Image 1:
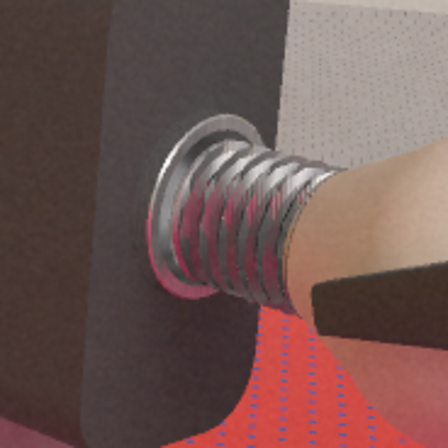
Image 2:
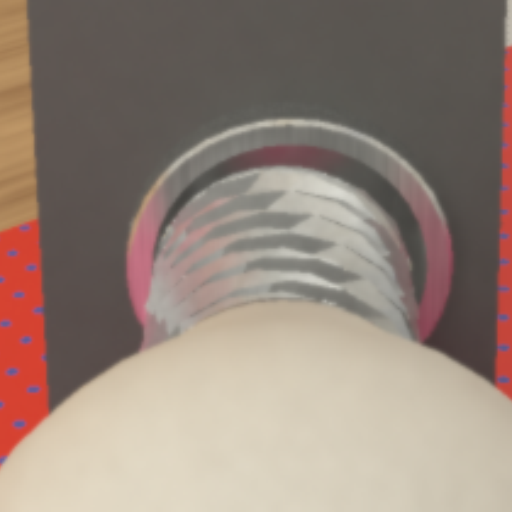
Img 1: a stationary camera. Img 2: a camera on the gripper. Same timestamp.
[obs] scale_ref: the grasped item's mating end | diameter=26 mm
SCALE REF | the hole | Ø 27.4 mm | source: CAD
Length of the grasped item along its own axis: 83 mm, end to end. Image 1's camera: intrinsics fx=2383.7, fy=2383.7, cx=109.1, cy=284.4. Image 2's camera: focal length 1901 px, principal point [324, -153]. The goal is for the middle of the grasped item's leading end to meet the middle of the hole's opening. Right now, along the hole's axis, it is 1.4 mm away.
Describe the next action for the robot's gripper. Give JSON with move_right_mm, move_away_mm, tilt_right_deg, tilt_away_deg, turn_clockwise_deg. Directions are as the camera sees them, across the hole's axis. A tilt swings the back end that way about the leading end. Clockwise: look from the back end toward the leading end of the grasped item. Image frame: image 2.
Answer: {"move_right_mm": 0.9, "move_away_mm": 0.0, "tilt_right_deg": 0, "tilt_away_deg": 0, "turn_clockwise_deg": 0}
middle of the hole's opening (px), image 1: [212, 208]
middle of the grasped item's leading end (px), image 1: [215, 210]
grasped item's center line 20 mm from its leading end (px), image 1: [307, 239]
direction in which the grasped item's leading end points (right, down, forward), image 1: [-0.73, -0.25, 0.63]
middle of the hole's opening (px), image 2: [289, 269]
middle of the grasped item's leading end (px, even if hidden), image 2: [280, 277]
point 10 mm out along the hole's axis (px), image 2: [291, 324]
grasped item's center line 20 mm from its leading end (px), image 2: [282, 393]
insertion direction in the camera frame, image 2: [-0.03, -0.30, 0.95]
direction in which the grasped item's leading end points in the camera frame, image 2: [-0.03, -0.30, 0.95]
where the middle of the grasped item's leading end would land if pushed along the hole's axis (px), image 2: [280, 269]
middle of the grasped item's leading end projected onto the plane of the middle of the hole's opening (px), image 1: [208, 209]
